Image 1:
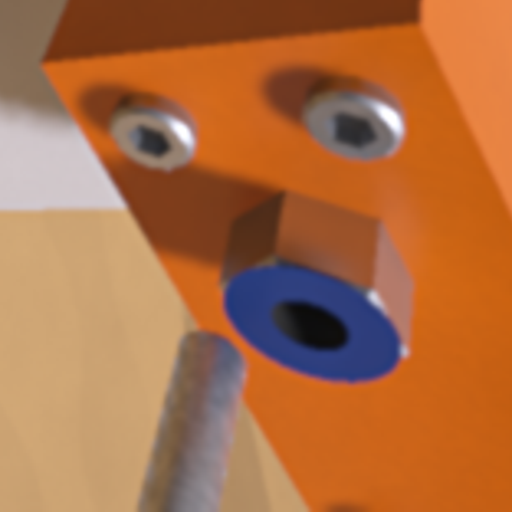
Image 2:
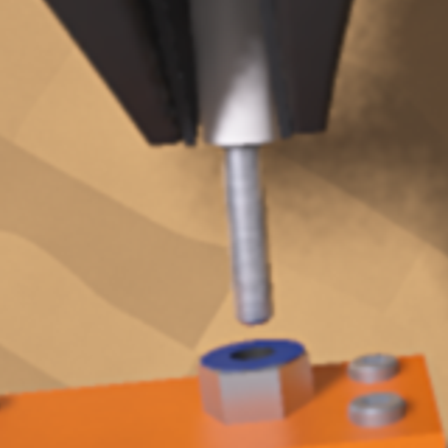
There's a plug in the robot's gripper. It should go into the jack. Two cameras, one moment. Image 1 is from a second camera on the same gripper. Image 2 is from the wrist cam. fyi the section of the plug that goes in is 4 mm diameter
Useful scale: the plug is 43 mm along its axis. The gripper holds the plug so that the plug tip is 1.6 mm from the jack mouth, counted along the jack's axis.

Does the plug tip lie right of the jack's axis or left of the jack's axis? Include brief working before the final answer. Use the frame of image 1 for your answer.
Tip at (214, 346), jack at (309, 325)
Gap along the axis ≈ 1.6 mm
Pushed straight in, it lands at (219, 322)
Its miss has a component of 90.4 px left
Scale that way ≈ 18.47 px/mm
Offset = 90.4 / 18.47 = 4.9 mm
Answer: left
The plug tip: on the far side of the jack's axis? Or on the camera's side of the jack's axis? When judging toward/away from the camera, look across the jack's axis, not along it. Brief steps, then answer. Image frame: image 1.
Image 1: tip at (214, 346), jack at (309, 325)
Image 2: tip at (254, 321), jack at (252, 353)
Let g be the gap along the axis, d the offset away from image 1's camera, and s the offset to the right in image 1
s ≈ -4.9 mm
In image 1 it looks 2.8 mm out along the axis: 0.83 g + 0.56 d + 0.02 s = 2.8
In image 2 it looks 0.6 mm across the axis (right is positive): -0.81 d - 0.58 s = 0.6
Solving: g = 1.6 mm, d = 2.8 mm
Answer: far side
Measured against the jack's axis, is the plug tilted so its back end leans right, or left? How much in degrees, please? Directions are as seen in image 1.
left, 1°
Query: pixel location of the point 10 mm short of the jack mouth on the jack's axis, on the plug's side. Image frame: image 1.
(285, 496)
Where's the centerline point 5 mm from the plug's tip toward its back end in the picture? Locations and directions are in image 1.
(196, 423)
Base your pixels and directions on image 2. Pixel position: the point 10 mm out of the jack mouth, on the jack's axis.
(240, 250)
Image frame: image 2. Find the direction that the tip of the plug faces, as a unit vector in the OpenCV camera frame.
[0.03, 0.97, 0.23]
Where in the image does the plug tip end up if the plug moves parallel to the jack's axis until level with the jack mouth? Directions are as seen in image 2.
(256, 337)
